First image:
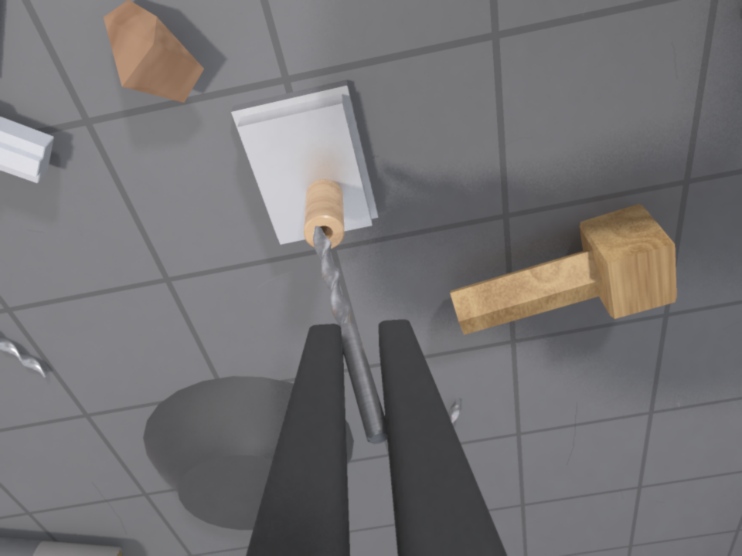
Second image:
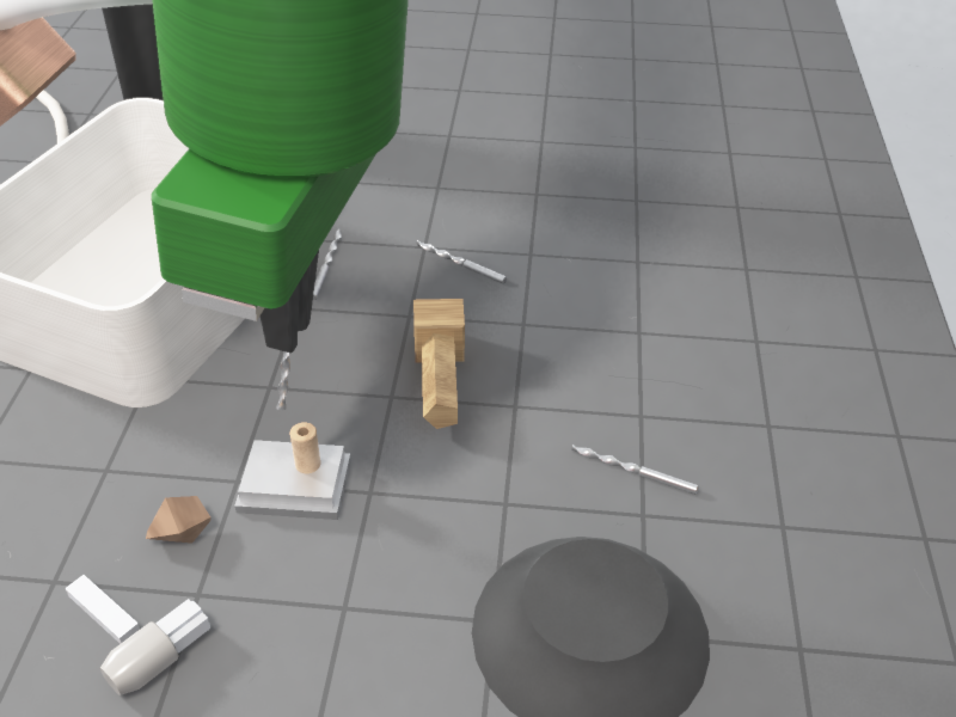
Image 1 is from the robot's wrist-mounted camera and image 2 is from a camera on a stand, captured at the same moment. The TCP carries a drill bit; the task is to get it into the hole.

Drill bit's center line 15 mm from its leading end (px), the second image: [283, 377]
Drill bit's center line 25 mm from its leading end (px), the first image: [341, 309]
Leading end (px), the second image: [280, 408]
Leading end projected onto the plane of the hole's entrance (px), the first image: [319, 207]
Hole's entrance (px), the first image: [324, 233]
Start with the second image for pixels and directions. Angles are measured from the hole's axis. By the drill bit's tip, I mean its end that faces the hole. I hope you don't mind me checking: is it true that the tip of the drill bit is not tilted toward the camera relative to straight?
No
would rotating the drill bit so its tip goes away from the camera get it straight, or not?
yes
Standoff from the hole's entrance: 11 mm
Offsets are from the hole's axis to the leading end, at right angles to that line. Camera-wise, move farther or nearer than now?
Nearer
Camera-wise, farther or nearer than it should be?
Farther
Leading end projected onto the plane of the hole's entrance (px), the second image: [284, 428]
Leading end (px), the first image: [319, 231]
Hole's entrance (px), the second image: [303, 431]
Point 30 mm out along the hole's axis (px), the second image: [294, 376]
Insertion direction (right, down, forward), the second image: [-0.01, 0.73, 0.68]
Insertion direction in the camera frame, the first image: [-0.05, -0.60, 0.80]
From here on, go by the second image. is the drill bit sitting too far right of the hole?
no
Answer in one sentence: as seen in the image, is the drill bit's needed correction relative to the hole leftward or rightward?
Its needed correction is rightward.
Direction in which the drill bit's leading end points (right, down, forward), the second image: [-0.18, 0.81, 0.56]
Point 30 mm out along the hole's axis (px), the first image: [323, 310]
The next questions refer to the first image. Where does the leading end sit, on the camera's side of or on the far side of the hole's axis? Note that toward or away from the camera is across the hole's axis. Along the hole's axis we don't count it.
Camera's side
